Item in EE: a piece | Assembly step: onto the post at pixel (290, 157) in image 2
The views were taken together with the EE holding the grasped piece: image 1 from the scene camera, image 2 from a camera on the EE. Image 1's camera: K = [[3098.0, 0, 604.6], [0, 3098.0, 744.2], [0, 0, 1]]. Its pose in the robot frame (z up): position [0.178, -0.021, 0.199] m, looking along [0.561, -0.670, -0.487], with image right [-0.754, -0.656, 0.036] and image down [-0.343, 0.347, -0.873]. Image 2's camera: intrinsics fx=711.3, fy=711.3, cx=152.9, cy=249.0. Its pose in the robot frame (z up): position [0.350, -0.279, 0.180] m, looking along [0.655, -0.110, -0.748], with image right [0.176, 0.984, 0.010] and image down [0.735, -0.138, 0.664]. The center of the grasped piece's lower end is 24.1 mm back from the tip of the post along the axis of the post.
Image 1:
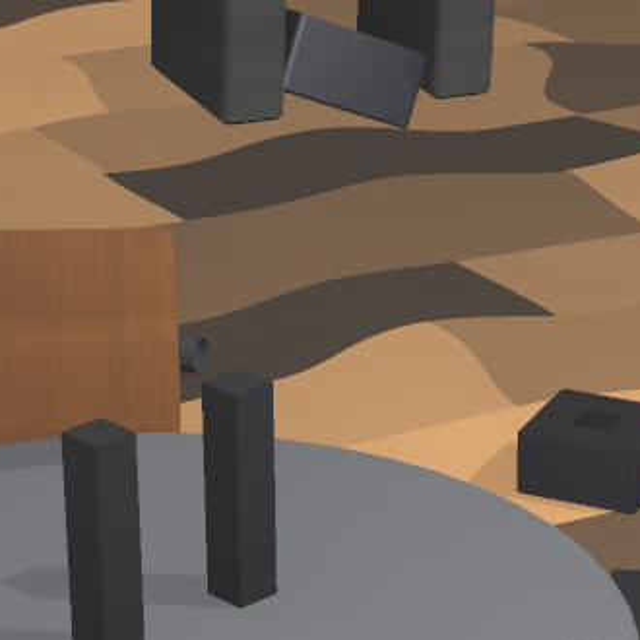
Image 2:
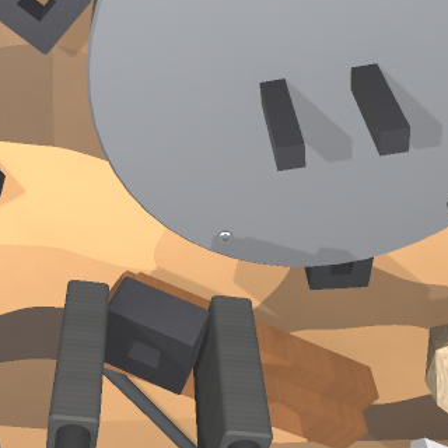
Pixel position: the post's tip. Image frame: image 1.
[237, 381]

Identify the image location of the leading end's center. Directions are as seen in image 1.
[310, 99]

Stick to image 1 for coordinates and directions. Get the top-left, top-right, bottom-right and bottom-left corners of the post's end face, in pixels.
[201, 381], [238, 368], [273, 381], [236, 395]

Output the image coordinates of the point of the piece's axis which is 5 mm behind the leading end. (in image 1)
[321, 62]

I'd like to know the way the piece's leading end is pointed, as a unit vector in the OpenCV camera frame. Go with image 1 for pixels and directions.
[-0.29, 0.94, 0.16]

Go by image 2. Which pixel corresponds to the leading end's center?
[162, 319]

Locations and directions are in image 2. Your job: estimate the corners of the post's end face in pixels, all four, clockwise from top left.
[275, 148], [304, 143], [305, 167], [277, 171]

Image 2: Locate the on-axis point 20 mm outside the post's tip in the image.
[306, 214]

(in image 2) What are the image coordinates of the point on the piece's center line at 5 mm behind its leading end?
[153, 336]

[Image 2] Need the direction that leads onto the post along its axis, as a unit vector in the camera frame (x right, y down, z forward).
[-0.01, -0.66, 0.75]

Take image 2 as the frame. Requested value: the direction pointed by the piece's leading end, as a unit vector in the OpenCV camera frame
[0.40, -0.67, 0.63]

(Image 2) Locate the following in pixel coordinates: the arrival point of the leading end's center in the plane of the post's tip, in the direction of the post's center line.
[160, 246]

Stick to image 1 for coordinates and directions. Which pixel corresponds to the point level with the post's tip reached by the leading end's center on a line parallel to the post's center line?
[312, 274]

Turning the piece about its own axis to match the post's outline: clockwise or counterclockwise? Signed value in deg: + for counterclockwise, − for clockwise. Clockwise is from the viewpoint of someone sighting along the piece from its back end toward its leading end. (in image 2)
18.3

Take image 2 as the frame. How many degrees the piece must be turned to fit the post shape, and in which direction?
18.3° counterclockwise

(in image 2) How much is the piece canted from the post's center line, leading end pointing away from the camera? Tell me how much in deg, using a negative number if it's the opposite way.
-1.0

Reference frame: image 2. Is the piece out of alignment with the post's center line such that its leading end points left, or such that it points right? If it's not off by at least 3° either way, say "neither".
right

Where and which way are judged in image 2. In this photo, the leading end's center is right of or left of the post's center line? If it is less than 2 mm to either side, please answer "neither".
left

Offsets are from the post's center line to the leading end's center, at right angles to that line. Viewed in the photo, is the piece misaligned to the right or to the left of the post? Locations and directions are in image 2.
Left

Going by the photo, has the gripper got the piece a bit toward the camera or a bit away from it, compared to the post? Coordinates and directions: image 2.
A bit away from the camera, 20.6 mm.

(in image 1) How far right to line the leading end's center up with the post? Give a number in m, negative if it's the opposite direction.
-0.0099

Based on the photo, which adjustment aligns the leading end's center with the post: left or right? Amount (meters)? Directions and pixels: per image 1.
left, 0.0099 m
